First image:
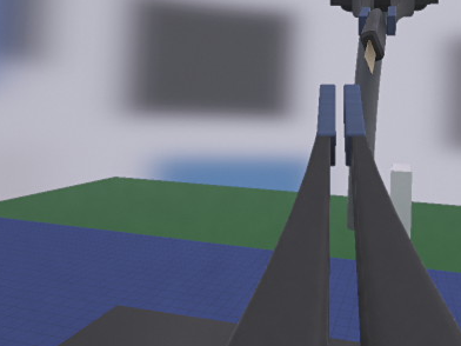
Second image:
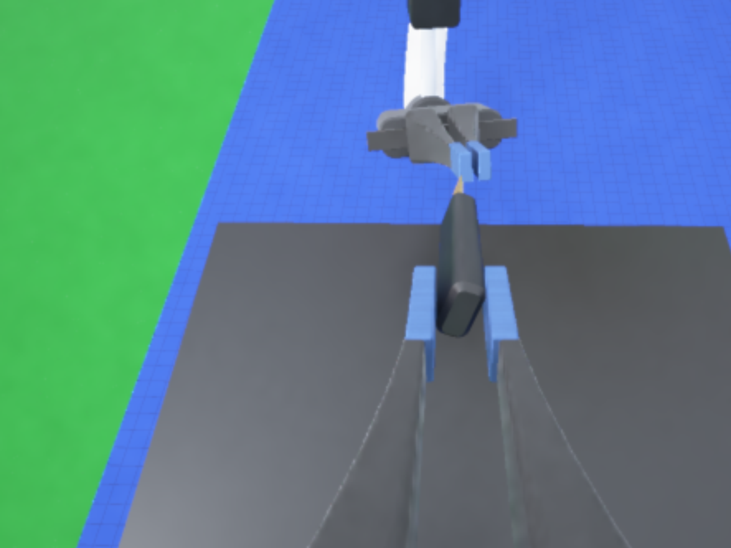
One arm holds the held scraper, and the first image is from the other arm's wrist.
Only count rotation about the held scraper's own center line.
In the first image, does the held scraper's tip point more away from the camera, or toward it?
Toward

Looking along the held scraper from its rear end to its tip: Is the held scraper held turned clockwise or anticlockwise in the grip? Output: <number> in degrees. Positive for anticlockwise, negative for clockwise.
-21

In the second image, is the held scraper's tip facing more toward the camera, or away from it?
Away

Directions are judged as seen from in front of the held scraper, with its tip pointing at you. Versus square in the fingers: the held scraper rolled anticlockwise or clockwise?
Anticlockwise

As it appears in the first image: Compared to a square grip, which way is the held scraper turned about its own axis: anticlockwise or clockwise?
Anticlockwise

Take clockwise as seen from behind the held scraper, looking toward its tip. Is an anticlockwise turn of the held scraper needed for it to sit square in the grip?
Yes
